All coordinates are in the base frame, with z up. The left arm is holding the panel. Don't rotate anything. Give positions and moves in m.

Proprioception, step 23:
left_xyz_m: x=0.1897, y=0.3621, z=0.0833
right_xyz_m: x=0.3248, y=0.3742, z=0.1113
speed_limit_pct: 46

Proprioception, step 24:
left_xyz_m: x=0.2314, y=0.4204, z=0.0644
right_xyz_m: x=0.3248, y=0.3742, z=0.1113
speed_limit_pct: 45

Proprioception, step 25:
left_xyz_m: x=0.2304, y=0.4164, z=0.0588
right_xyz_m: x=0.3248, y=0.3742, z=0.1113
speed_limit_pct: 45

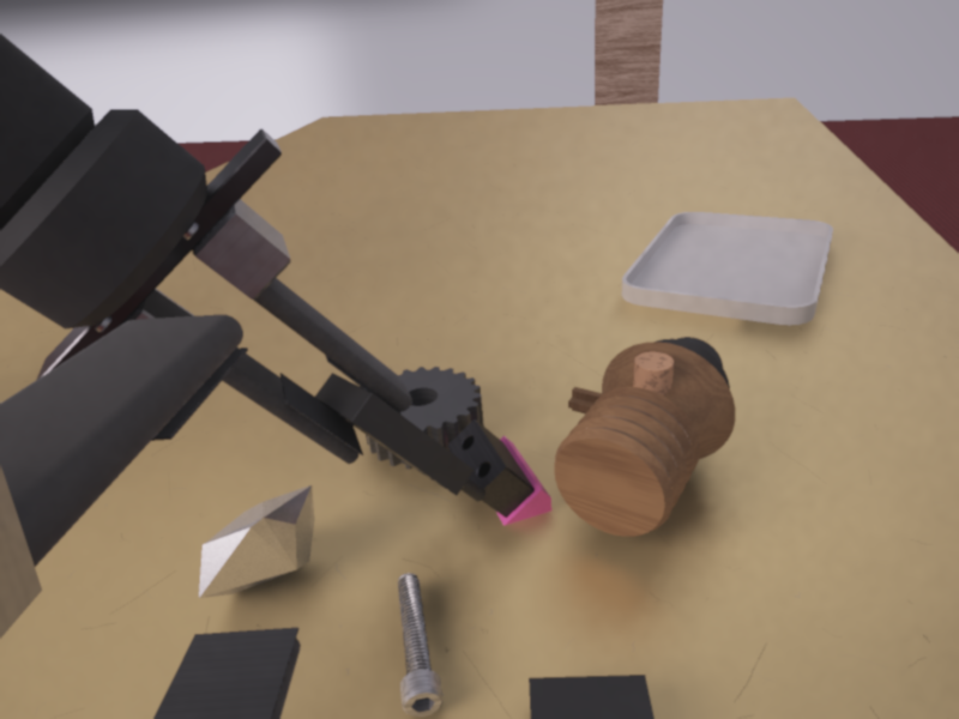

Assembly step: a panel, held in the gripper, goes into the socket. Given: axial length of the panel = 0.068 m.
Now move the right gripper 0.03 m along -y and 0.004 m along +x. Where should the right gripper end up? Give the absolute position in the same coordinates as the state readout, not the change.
x=0.3288, y=0.3442, z=0.1113

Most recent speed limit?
45%
